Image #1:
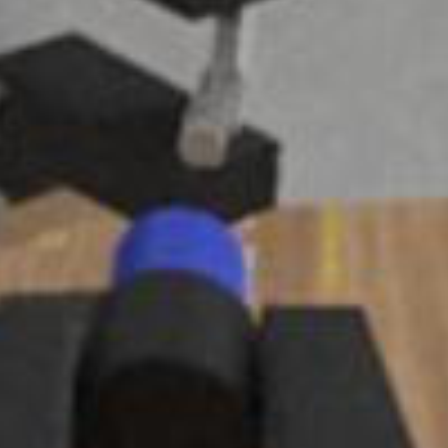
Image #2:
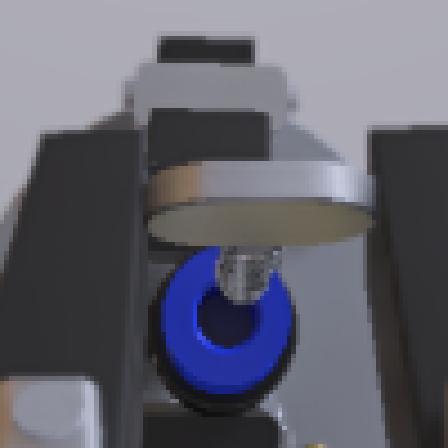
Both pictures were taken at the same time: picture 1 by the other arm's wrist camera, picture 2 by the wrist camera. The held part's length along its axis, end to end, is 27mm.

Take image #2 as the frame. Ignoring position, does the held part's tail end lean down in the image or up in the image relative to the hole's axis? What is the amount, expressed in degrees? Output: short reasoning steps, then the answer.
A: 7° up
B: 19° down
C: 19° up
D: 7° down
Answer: Tip at (242, 274)
20 mm back along its center line: (259, 208)
If it were straight, that would be at (252, 242)
The difference has a component of 34.1 px up in the image
At about 13.43 px/mm, that's 34.1 / 13.43 = 2.5 mm
Its tail end leans asin(2.5 / 20) = 7° that way, so its tip points down in the image
Answer: A
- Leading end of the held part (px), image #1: (201, 147)
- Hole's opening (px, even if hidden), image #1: (179, 270)
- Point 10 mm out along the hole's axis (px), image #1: (184, 212)
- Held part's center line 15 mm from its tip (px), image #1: (223, 78)
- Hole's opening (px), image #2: (226, 314)
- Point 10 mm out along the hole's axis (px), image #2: (230, 303)
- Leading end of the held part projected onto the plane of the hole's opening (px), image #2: (234, 302)
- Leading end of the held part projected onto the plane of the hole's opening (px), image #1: (191, 264)
